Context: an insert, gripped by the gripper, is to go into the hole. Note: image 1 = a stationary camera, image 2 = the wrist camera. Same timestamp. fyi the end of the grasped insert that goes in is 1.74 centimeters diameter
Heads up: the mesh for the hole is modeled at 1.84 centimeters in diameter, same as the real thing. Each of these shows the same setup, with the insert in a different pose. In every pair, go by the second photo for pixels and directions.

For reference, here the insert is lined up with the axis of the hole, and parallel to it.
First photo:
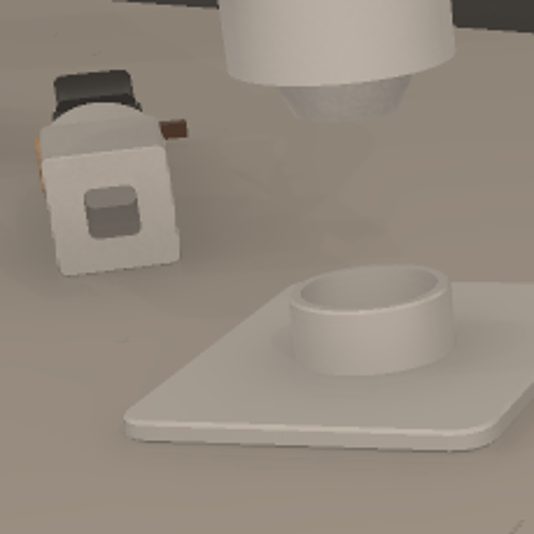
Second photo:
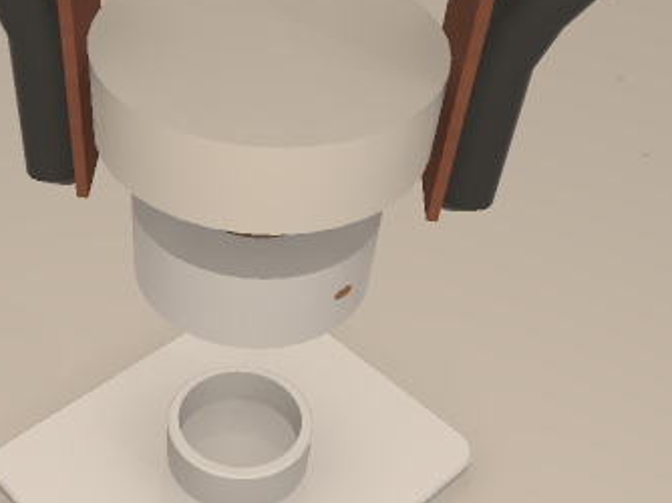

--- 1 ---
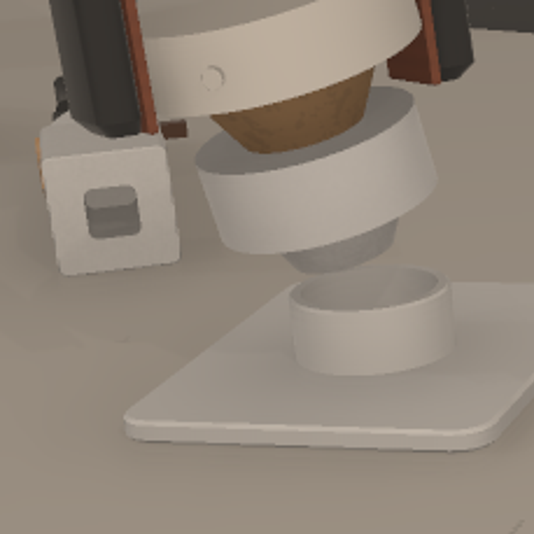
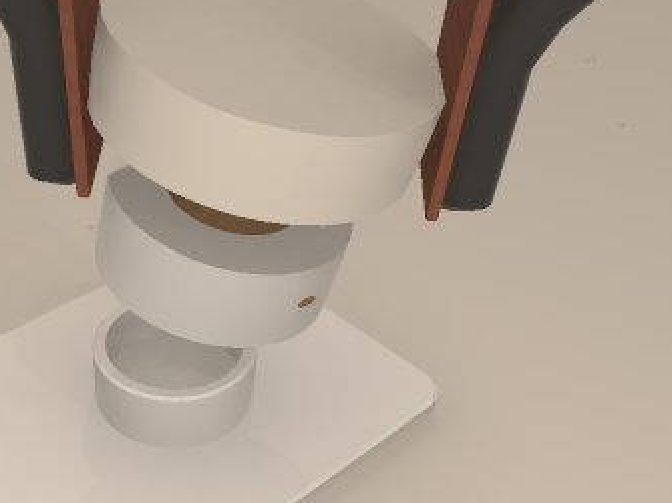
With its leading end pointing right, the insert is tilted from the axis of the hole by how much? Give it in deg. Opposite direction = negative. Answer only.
-11

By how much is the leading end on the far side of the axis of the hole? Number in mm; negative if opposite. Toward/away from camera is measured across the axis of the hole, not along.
1

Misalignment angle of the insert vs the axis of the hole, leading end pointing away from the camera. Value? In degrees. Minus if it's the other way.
1
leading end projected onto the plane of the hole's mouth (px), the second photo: [199, 338]
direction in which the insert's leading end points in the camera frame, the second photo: [-0.22, 0.69, 0.69]

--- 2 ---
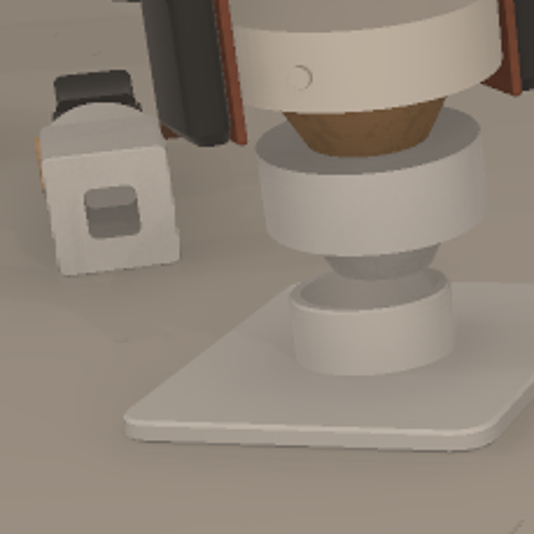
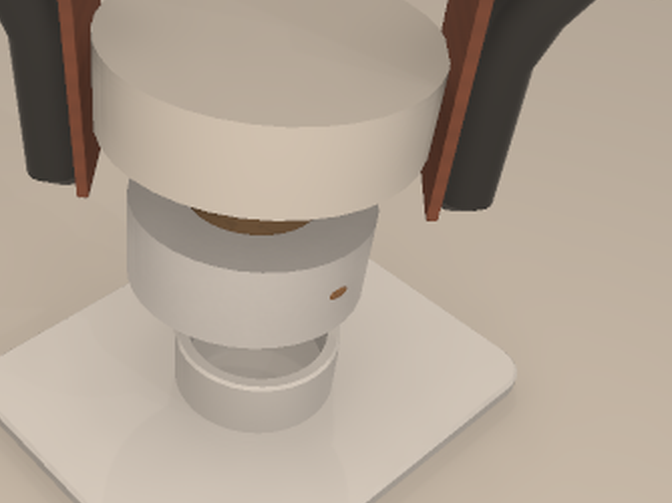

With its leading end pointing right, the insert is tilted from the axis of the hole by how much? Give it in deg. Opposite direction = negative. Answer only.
-2

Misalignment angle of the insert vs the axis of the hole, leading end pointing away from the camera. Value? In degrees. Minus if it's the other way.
-5
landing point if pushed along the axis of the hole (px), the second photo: [239, 325]
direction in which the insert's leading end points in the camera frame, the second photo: [-0.06, 0.71, 0.71]

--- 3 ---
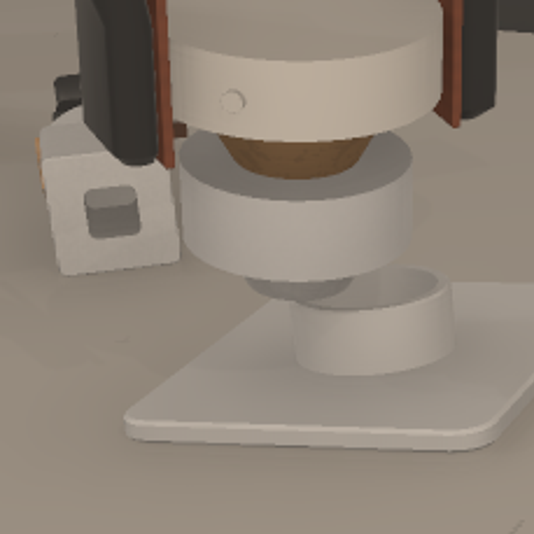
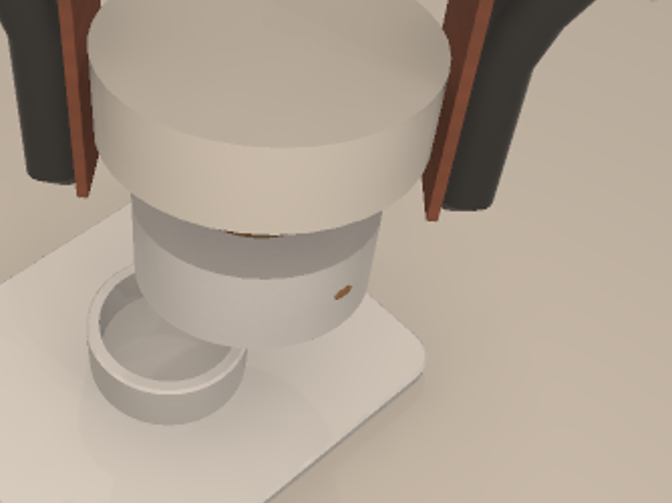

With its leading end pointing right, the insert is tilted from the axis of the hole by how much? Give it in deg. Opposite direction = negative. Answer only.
2

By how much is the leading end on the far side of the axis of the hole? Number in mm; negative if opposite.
2

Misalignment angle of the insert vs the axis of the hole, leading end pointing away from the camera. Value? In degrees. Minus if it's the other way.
-11
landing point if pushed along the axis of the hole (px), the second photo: [246, 316]
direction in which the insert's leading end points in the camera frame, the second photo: [-0.02, 0.65, 0.76]

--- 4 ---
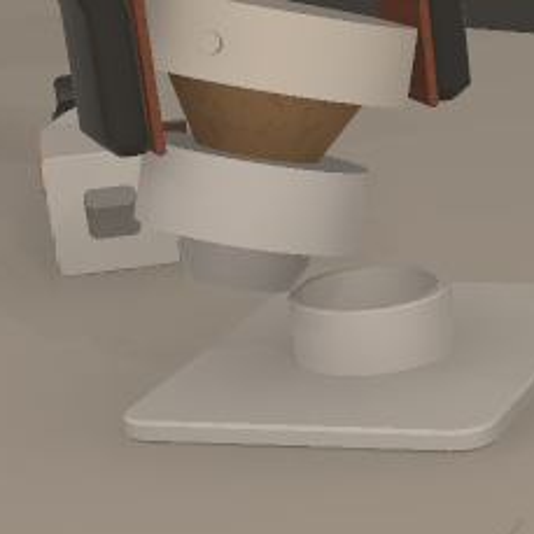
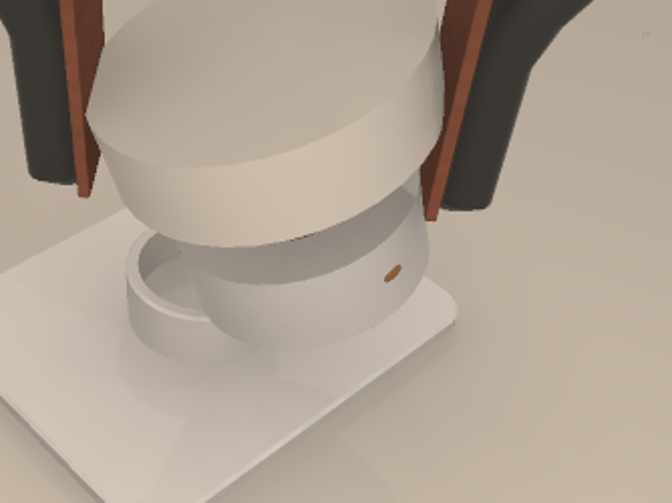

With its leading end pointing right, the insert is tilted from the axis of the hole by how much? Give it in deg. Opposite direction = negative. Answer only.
17

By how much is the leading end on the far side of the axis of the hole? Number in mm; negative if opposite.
-7

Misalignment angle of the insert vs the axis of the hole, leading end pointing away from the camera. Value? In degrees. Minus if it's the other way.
3
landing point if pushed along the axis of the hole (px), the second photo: [317, 308]
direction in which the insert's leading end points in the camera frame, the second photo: [0.27, 0.61, 0.74]

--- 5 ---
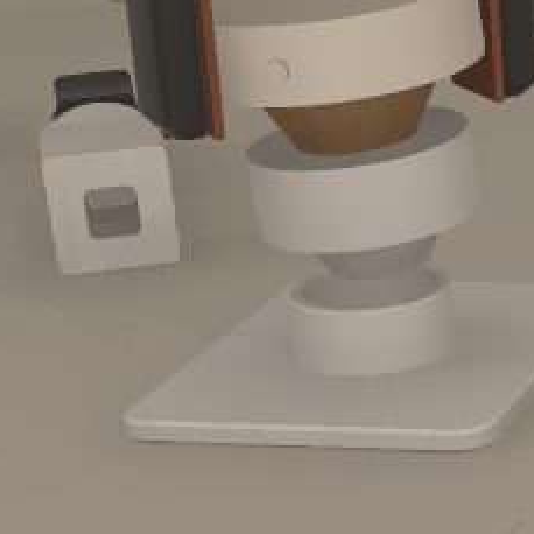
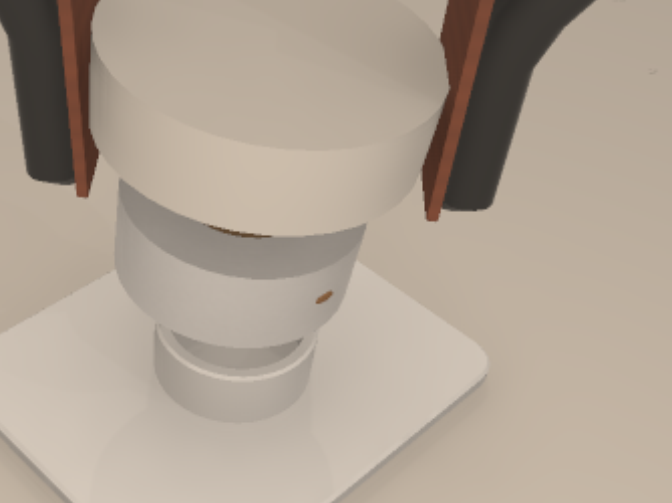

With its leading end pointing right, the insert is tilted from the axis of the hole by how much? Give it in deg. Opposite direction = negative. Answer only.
-4

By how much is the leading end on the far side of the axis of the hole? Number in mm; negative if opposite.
0
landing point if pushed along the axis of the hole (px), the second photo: [223, 315]
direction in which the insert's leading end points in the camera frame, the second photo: [-0.12, 0.64, 0.76]
